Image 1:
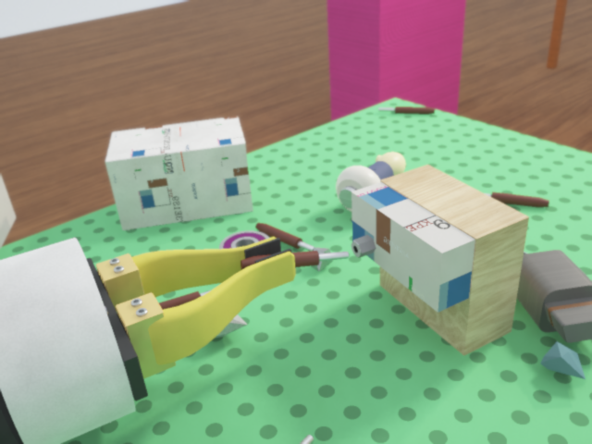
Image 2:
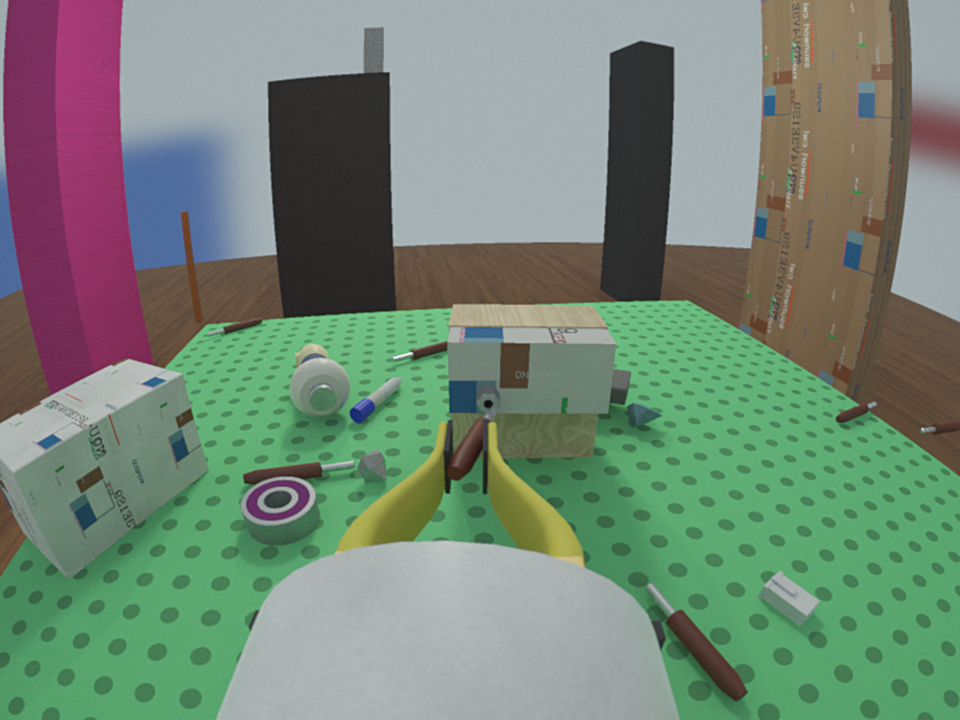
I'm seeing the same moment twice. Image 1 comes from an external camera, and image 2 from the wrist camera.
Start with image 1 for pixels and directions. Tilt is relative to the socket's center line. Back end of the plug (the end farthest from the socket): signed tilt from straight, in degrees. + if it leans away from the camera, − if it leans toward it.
4°
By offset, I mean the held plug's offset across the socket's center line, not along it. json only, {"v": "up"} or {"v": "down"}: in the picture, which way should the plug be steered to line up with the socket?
{"v": "up"}
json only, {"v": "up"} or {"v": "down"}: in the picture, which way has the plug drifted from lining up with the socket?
{"v": "down"}
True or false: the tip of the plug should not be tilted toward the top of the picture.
False
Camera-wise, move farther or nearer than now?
Farther
